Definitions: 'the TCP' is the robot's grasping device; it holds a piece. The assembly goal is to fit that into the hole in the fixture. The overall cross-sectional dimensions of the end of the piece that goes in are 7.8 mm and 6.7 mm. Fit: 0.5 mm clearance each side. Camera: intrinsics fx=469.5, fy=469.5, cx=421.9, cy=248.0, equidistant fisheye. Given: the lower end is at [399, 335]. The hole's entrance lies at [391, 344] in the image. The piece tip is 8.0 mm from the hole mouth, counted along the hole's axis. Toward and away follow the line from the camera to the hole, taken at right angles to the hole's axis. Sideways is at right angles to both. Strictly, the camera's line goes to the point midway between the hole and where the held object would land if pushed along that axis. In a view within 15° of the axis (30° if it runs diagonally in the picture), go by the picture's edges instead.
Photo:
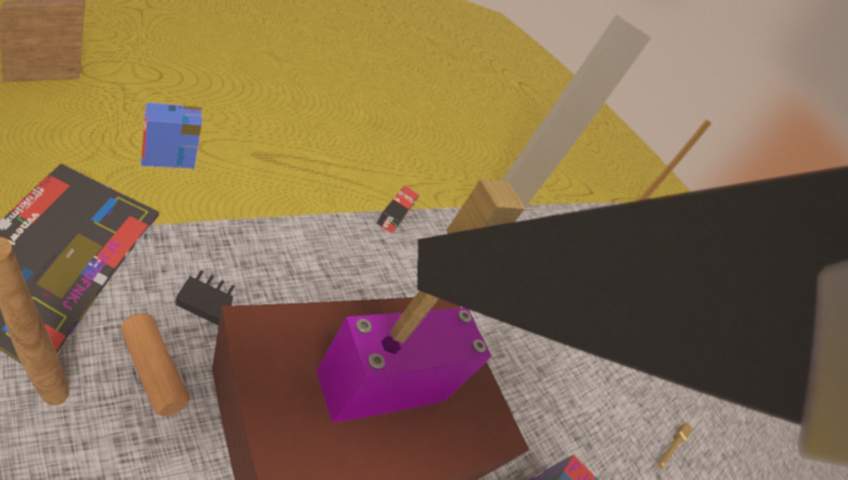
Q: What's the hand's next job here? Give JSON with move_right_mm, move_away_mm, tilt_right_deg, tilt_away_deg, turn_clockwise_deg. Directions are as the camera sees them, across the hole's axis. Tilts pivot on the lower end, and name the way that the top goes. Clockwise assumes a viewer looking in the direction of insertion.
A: {"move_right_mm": -0.2, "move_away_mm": 0.2, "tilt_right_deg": 0, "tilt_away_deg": 0, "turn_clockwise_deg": 0}
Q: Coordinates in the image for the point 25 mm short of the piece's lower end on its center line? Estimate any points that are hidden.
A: [427, 297]
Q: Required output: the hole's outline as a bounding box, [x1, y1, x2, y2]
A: [381, 335, 400, 354]
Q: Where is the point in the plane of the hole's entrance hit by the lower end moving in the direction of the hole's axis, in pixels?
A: [391, 345]
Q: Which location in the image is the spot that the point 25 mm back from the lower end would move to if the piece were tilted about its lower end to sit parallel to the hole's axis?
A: [426, 297]
